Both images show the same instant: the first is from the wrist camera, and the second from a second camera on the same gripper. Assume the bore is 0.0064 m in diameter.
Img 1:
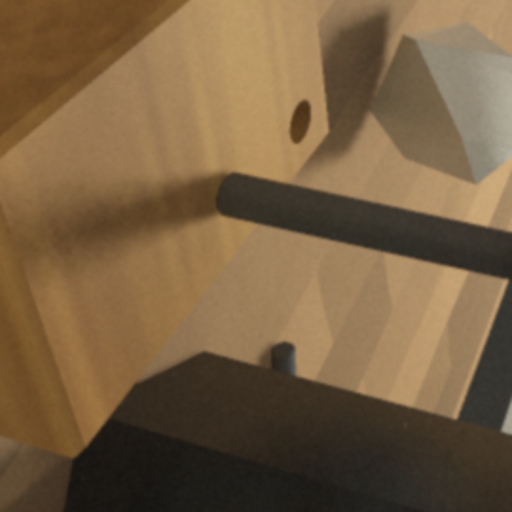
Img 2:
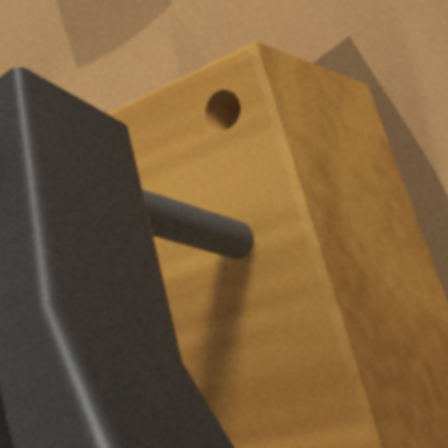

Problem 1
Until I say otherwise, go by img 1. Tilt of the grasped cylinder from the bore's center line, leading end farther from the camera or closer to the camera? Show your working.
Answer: Leading end at x=225, y=193
30 mm back along its center line: x=462, y=245
If it were straight, that would be at x=458, y=246
The difference has a component of 4.7 px farther from the camera
At about 2.17 px/mm, that's 4.7 / 2.17 = 2.2 mm
Its back end leans asin(2.2 / 30) = 4° that way, so its leading end points closer to the camera
So: closer
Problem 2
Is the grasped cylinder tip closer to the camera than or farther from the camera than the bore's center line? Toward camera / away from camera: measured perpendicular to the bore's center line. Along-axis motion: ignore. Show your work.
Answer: Img 1: leading end at x=225, y=193, bore at x=300, y=121
Img 2: leading end at x=238, y=240, bore at x=222, y=109
Let g be the gap along the axis, d the offset away from img 1's camera, and s the offset downward in img 1
s ≈ 11.0 mm
In img 1 it looks -6.7 mm out along the axis: 0.91 g + 0.42 d - 0.02 s = -6.7
In img 2 it looks 17.5 mm across the axis (down is positive): -0.99 d + 0.13 s = 17.5
Solving: g = 0.4 mm, d = -16.2 mm
So: closer
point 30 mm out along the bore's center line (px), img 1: x=505, y=164
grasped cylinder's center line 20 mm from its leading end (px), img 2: x=155, y=215
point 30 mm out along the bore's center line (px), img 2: x=93, y=69
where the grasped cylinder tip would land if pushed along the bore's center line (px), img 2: x=239, y=240
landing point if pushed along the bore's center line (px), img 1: x=223, y=192
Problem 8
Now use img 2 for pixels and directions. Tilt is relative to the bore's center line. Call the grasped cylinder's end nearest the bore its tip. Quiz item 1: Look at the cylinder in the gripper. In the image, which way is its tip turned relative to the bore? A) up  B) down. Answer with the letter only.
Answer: B
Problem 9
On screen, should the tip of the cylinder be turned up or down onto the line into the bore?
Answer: up
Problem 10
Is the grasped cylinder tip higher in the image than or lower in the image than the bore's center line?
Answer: lower
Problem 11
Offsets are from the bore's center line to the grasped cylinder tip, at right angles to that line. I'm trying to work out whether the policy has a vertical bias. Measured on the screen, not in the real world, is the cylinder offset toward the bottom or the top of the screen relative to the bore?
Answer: Bottom
